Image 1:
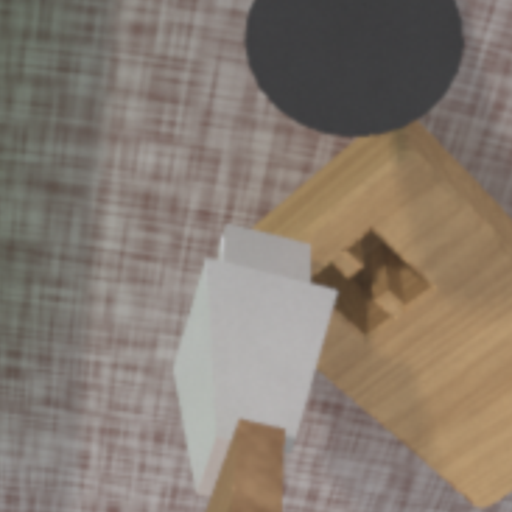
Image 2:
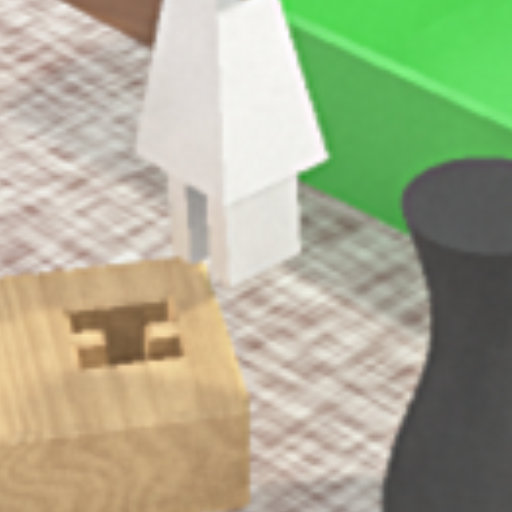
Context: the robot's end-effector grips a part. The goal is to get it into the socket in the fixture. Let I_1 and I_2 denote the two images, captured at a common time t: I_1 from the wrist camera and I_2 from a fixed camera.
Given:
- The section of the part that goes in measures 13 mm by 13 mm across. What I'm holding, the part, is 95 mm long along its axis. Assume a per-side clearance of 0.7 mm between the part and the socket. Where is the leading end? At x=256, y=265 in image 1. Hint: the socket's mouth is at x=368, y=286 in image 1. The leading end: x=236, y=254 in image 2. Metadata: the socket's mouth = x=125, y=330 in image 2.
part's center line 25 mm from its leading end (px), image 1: x=250, y=366
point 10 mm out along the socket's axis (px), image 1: x=372, y=319
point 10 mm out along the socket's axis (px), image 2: x=123, y=273
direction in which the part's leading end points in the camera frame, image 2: [-0.01, 0.86, 0.50]
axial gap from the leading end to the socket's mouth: 5.6 mm
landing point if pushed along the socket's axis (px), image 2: x=236, y=286
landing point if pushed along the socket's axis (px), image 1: x=257, y=248
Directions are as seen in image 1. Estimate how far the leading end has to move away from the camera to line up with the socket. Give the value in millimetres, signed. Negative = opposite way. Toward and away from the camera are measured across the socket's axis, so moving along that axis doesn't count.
7.7
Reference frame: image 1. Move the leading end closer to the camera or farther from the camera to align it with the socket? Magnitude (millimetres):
7.7 mm farther
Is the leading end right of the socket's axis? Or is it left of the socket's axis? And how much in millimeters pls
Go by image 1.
17.4 mm left
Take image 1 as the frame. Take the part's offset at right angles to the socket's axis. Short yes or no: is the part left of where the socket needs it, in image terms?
Yes
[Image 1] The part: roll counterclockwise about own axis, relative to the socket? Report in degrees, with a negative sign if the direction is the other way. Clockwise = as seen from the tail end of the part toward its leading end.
29
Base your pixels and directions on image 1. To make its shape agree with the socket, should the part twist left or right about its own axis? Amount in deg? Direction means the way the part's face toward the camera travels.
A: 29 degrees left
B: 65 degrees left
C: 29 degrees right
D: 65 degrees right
C
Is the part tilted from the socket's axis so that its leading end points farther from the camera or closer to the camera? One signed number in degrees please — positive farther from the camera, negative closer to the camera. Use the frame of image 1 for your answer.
-4
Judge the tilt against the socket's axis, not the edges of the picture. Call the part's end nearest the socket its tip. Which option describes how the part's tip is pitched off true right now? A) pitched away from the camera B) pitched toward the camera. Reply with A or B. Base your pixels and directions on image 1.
B
